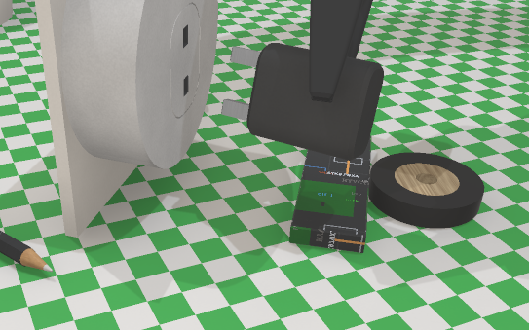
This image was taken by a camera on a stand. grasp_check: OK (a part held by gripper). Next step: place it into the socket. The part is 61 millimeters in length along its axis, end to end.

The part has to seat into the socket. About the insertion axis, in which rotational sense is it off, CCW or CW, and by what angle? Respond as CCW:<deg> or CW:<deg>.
CW:17.3

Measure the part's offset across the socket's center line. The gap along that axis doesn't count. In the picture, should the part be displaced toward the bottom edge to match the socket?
No

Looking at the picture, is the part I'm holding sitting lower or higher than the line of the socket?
lower

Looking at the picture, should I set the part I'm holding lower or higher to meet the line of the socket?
higher

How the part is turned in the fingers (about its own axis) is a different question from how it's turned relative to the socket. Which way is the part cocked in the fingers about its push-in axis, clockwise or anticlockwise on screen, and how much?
anticlockwise, 19.0°

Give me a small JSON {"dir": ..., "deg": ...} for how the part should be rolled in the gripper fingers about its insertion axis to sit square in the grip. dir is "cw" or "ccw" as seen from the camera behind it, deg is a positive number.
{"dir": "cw", "deg": 19.0}

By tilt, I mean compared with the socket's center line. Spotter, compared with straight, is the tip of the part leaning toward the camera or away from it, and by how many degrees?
Away from the camera, 10.5°

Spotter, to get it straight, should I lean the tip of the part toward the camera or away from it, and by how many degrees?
Toward the camera, 10.5°

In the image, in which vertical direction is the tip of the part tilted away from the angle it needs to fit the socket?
Up

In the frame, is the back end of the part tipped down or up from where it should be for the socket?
down

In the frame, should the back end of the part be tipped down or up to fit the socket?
up
